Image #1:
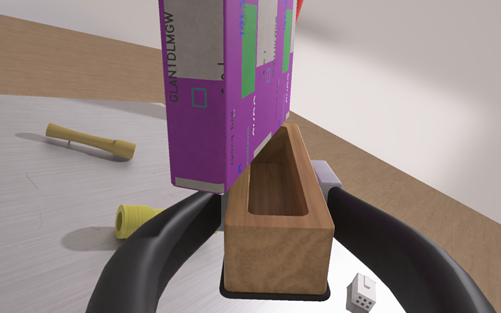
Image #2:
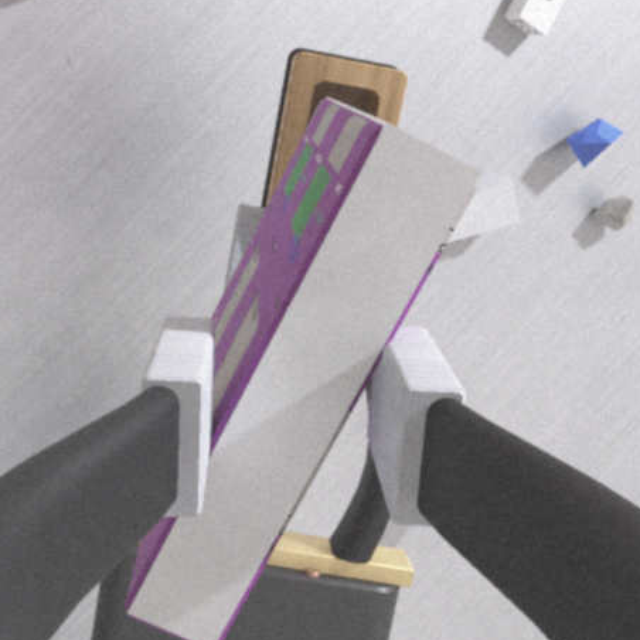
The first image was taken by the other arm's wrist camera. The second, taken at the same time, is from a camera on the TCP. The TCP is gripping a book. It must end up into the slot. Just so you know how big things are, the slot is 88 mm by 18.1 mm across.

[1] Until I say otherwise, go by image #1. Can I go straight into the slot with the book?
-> Not yet. Roll the book 17 deg anticlockwise, as seen from its rear end. Move the book 11 mm to the right and 4 mm further from the camera. Then slide it straight in.
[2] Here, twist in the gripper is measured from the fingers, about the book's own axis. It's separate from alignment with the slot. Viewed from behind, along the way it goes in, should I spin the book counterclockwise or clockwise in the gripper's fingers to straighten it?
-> counterclockwise
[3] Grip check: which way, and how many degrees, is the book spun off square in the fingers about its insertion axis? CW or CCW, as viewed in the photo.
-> CW 24°
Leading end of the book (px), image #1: [245, 142]
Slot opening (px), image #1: [272, 157]
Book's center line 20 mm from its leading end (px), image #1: [246, 90]
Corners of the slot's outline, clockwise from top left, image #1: [251, 125], [286, 126], [310, 216], [246, 214]
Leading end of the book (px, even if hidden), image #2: [276, 256]
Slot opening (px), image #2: [316, 245]
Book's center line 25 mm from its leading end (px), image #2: [278, 276]
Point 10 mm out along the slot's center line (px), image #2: [319, 252]
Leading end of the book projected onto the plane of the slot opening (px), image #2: [276, 251]
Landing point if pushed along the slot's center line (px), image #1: [245, 160]
